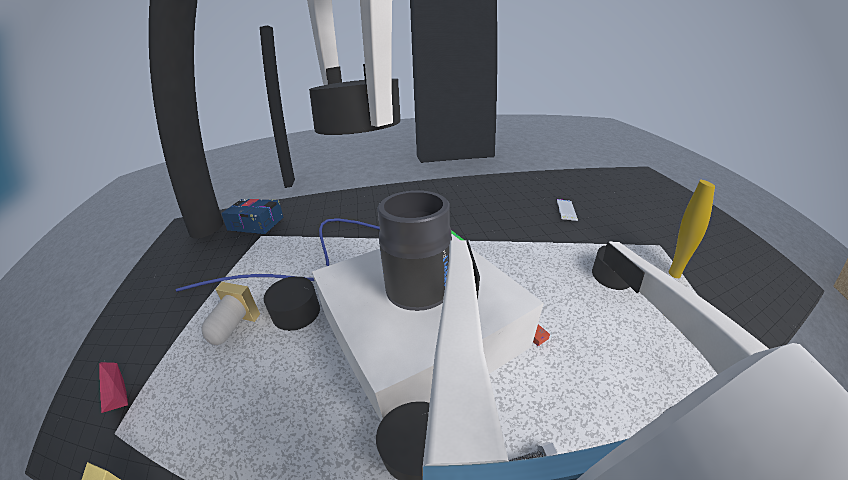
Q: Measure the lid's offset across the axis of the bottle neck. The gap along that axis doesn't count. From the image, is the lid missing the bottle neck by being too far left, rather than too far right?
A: Yes
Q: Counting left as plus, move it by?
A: -33.9 mm
